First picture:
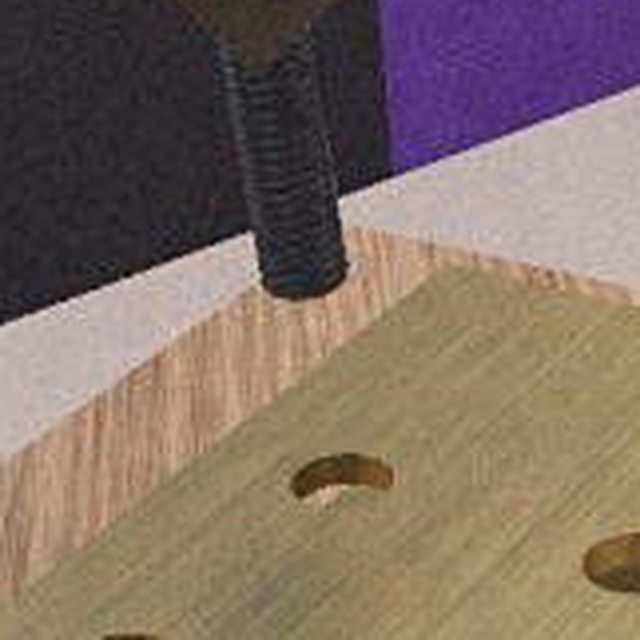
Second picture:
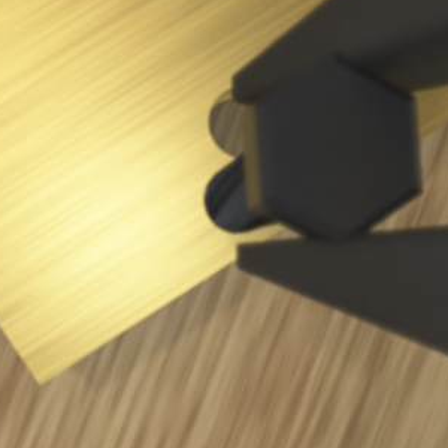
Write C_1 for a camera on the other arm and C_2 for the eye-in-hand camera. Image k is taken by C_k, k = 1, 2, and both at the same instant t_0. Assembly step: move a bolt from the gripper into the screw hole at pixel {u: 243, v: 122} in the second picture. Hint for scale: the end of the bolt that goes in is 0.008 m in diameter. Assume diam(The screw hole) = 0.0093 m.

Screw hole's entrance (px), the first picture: (342,480)
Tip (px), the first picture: (306,278)
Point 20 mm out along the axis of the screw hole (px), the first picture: (320,275)
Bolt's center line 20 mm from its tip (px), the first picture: (270,73)
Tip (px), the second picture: (235,200)
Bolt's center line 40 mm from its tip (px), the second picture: (324,156)
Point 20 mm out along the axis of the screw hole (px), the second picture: (261,106)
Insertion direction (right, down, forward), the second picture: [-0.10, -0.07, 0.99]
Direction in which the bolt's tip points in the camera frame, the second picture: [-0.18, 0.00, 0.98]
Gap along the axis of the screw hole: 14.7 mm
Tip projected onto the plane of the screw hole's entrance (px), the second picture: (225,202)
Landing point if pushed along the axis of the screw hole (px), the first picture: (321,423)

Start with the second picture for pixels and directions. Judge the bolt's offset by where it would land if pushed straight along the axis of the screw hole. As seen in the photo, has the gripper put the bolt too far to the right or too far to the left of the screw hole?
It has put it too far to the left.

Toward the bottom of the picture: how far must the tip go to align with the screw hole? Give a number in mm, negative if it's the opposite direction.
-10.2

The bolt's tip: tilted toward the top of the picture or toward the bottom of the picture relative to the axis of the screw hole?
Down

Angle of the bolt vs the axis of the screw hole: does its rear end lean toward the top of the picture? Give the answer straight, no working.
Yes

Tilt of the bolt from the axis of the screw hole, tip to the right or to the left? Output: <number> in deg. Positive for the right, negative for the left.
-4.8
